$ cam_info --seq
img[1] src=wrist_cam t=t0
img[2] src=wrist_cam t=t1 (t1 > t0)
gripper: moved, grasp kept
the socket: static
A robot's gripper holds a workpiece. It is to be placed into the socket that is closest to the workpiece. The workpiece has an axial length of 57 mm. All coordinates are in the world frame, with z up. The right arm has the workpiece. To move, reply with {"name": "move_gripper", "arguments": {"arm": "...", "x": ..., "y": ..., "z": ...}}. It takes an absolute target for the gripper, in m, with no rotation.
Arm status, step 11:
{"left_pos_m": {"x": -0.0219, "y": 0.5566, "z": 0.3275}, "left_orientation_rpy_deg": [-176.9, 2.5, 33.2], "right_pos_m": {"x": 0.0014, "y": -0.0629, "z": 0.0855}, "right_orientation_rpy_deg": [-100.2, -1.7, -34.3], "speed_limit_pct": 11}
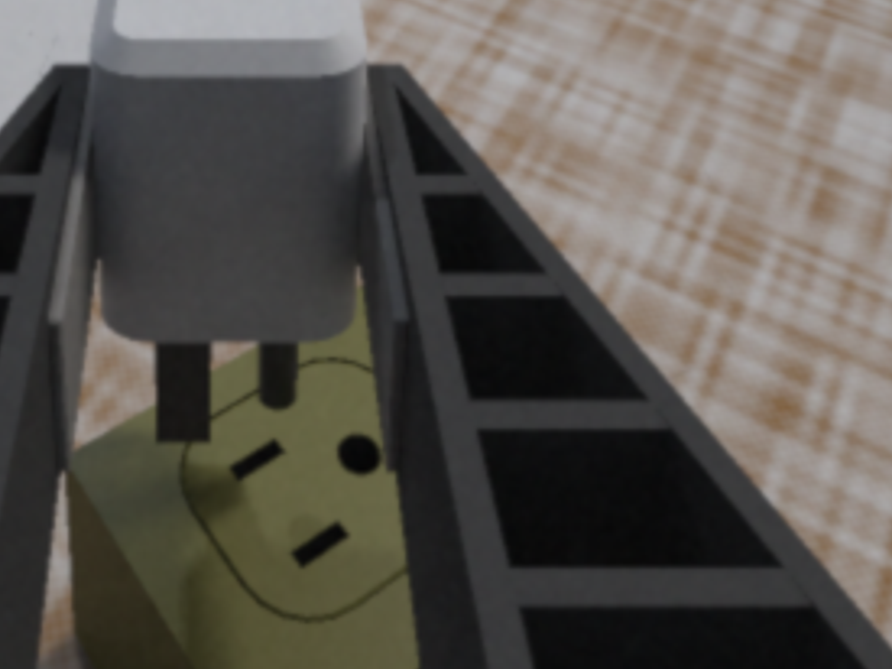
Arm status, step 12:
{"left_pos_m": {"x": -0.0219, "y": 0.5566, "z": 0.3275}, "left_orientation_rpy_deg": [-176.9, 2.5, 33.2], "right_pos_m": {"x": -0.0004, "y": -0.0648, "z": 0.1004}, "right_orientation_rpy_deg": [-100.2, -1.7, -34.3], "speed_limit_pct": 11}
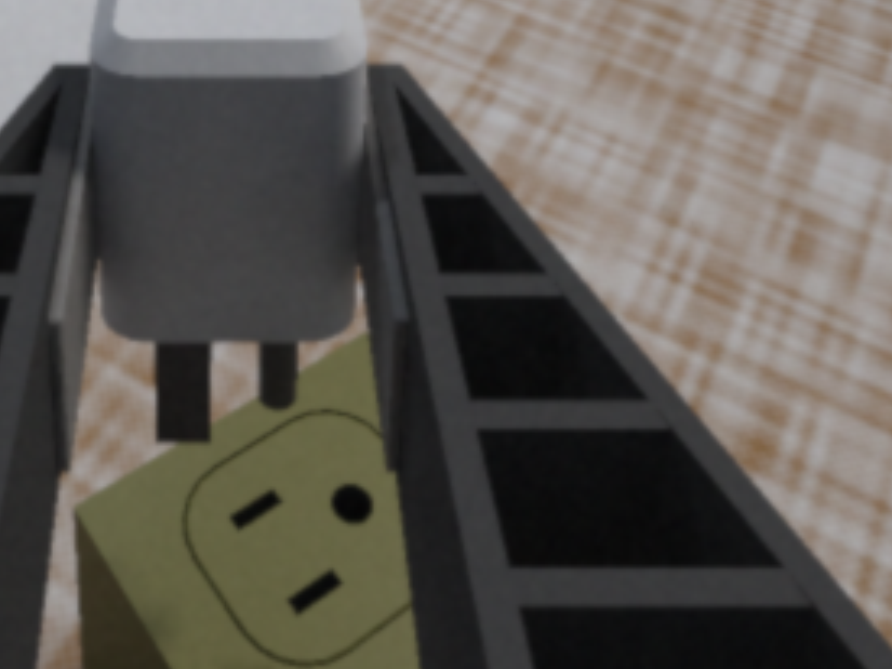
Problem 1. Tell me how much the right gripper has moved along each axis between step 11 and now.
{"x": -0.0018, "y": -0.0019, "z": 0.0149}

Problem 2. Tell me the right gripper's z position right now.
0.1004
